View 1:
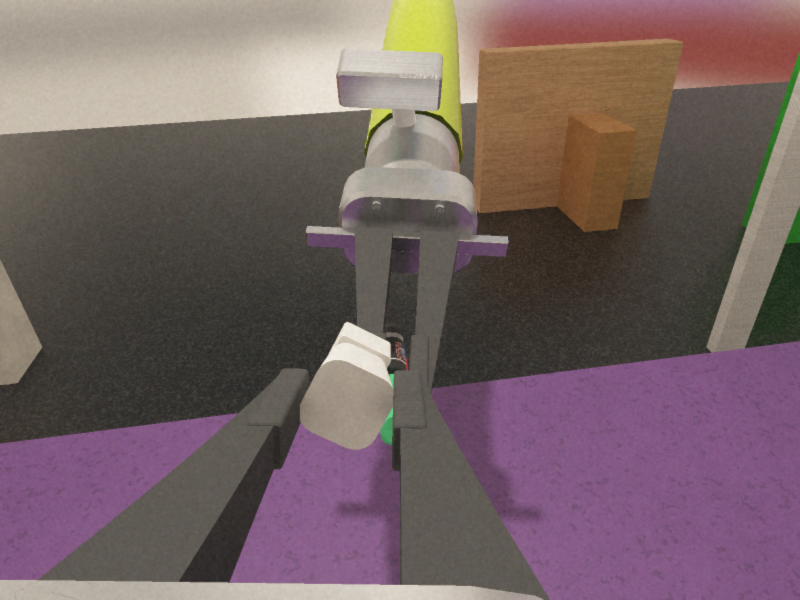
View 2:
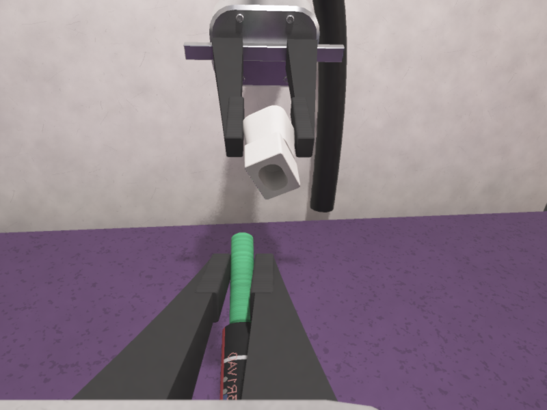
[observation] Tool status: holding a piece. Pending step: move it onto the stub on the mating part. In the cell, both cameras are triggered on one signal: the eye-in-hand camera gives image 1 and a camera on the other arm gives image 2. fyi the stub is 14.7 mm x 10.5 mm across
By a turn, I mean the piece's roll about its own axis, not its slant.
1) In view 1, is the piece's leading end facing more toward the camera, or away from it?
away

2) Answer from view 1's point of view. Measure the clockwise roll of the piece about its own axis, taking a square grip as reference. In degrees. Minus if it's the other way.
27

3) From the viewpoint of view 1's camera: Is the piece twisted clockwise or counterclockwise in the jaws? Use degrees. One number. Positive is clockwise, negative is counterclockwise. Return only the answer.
27

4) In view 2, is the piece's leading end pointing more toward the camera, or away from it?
toward

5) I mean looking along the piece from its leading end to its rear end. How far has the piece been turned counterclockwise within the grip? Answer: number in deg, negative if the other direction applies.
27

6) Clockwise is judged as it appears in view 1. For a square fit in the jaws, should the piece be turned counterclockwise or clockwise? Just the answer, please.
counterclockwise
